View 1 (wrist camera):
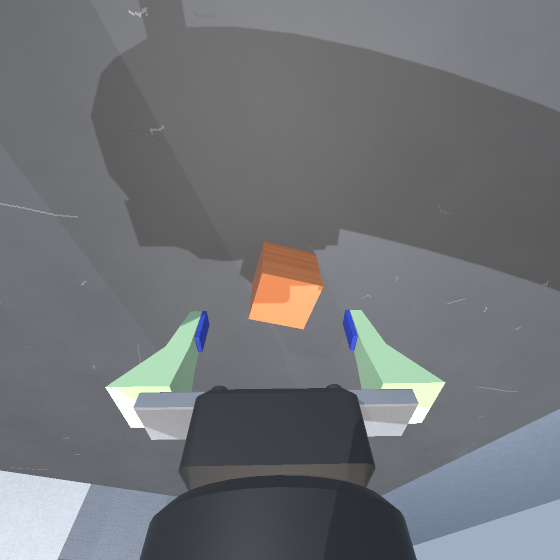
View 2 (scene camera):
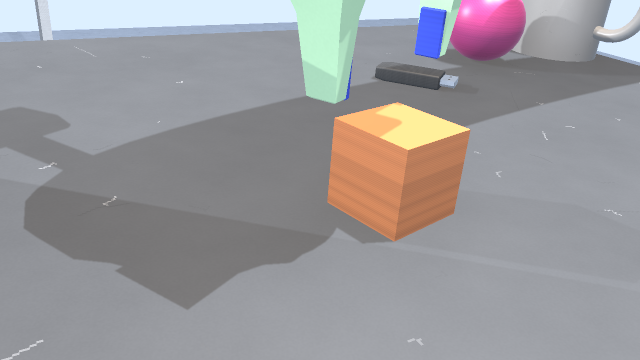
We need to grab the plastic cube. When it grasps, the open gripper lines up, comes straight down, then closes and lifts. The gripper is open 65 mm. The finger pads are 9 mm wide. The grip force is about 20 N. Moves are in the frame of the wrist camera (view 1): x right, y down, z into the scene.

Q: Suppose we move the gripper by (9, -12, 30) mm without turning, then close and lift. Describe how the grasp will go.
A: It's held firmly, and lifts cleanly.

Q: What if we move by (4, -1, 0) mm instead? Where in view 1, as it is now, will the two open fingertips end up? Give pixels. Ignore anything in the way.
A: (217, 315) and (352, 314)

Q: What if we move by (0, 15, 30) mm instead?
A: (221, 337) and (332, 335)

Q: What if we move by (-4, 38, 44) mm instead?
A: (218, 368) and (321, 367)
